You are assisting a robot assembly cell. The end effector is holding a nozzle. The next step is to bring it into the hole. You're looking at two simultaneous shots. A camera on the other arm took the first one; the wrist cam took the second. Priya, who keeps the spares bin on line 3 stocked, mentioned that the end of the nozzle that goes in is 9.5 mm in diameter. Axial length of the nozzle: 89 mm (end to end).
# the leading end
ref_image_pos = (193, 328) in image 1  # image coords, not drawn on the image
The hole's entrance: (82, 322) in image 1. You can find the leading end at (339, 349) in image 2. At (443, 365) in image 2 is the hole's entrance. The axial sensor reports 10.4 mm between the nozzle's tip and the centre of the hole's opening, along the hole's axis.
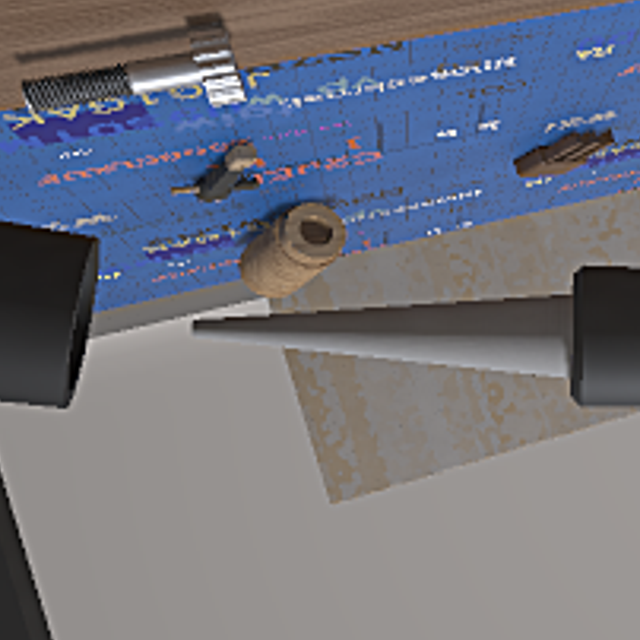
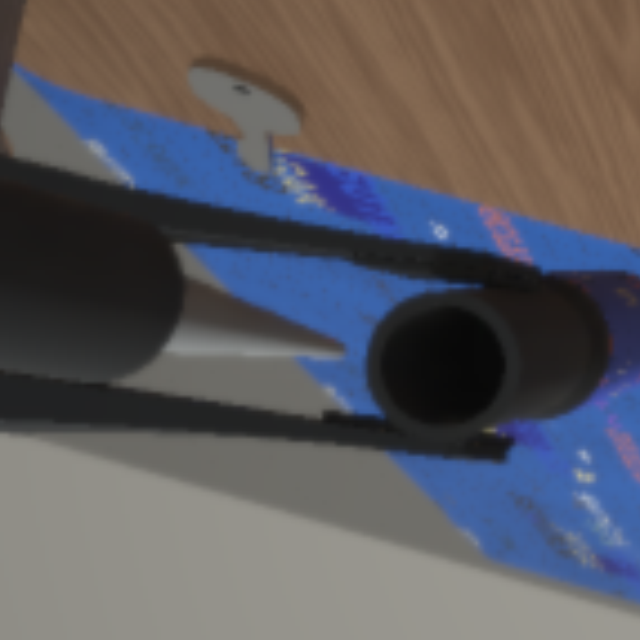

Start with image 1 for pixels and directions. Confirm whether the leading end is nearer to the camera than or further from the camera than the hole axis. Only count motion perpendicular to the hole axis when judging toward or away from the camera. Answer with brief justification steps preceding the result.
Image 1: leading end at (193, 328), hole at (82, 322)
Image 2: leading end at (339, 349), hole at (443, 365)
Let g be the gap along the axis, d the offset away from image 1's camera, and s the offset downward in image 1
s ≈ -1.0 mm
In image 1 it looks 9.6 mm out along the axis: 1.0 g + 0.09 d = 9.6
In image 2 it looks 10.5 mm out along the axis: 0.29 g - 0.89 d + 0.35 s = 10.5
Solving: g = 10.4 mm, d = -8.8 mm
So: nearer
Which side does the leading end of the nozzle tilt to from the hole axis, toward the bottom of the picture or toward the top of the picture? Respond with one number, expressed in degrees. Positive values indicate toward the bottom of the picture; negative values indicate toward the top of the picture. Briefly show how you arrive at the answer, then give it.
Leading end at (193, 328)
30 mm back along its center line: (496, 334)
If it were straight, that would be at (488, 371)
The difference has a component of 36.4 px toward the top of the picture
At about 8.85 px/mm, that's 36.4 / 8.85 = 4.1 mm
Its rear end leans asin(4.1 / 30) = 8° that way, so its leading end points toward the bottom of the picture
So: +8
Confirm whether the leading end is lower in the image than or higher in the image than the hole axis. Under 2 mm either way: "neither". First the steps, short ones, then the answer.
Leading end at (193, 328), hole at (82, 322)
Gap along the axis ≈ 10.4 mm
Pushed straight in, it lands at (75, 311)
Its miss has a component of 10.0 px toward the top of the picture
Scale that way ≈ 9.72 px/mm
Offset = 10.0 / 9.72 = 1.0 mm
So: neither
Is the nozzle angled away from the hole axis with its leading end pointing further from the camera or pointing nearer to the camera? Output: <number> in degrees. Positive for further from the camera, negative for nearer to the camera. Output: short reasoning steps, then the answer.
If it were straight, the nozzle would be seen about 89° from end-on
It's seen about 76° from end-on
Its rear end leans 89 - 76 = 13° nearer to the camera, so its leading end points further from the camera
So: +13
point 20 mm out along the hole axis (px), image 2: (388, 377)
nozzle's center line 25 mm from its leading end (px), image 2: (201, 319)
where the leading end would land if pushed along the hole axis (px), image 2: (370, 345)
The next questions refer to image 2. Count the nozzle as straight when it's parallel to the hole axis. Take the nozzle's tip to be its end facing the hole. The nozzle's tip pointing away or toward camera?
toward
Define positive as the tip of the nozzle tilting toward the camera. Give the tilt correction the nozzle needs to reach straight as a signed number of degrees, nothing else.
-10
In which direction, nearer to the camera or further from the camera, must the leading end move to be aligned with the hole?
nearer
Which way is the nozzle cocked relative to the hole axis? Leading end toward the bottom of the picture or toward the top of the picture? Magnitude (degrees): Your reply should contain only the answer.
down, 12°
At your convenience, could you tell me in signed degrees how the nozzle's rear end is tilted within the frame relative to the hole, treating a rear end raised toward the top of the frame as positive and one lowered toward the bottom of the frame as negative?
+12°
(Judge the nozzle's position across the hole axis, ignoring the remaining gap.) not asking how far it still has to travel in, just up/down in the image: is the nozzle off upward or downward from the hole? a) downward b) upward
b
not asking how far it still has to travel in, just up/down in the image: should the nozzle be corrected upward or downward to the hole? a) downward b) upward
a
